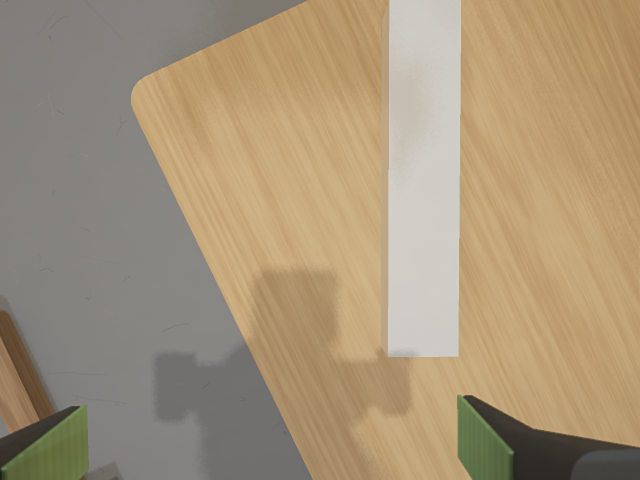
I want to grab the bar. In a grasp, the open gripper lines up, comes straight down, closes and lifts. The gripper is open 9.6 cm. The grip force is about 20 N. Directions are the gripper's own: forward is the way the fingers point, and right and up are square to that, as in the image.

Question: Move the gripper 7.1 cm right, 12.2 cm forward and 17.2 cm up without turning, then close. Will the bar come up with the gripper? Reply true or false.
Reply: true

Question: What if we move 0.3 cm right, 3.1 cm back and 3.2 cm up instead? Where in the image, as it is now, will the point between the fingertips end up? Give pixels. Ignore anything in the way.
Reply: (275, 344)

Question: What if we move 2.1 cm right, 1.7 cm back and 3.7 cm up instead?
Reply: (360, 298)

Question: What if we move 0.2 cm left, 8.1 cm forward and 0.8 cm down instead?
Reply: (286, 359)

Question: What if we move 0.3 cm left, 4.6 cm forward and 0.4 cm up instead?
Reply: (277, 357)

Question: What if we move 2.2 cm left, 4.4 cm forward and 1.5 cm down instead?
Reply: (228, 411)
